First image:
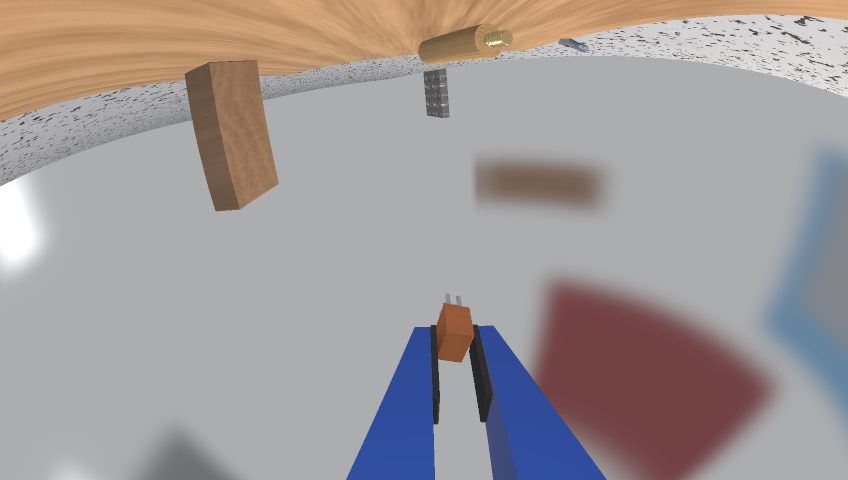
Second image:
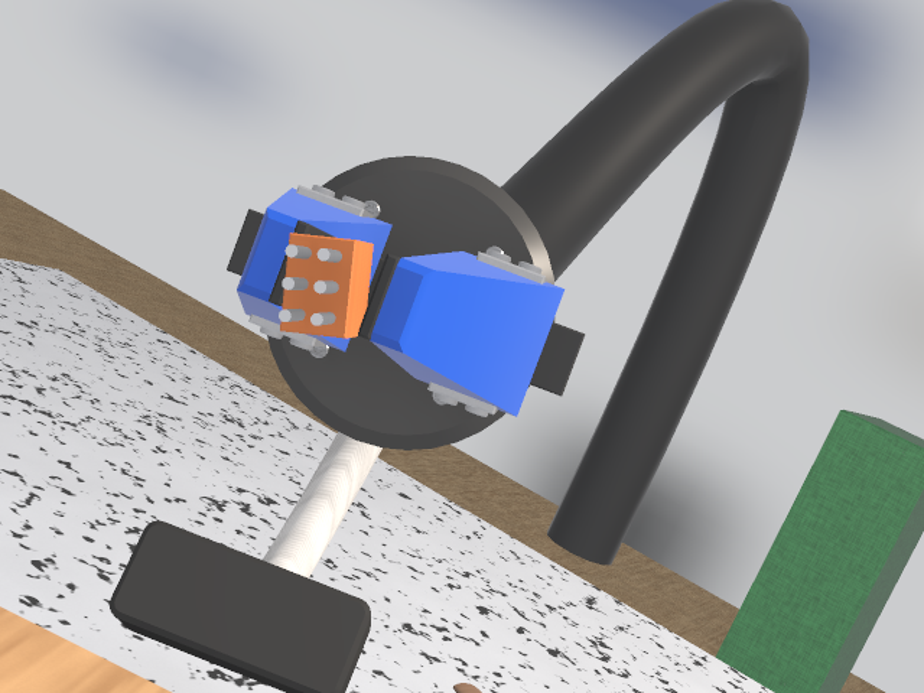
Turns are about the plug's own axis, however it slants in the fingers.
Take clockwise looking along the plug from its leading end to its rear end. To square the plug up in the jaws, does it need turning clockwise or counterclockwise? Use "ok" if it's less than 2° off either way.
clockwise
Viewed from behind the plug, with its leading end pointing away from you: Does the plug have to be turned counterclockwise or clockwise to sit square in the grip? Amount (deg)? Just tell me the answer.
counterclockwise, 14°
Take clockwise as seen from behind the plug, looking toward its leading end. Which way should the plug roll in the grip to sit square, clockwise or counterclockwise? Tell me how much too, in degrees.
counterclockwise, 14°
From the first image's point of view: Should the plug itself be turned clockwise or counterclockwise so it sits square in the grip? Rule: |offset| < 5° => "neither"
counterclockwise
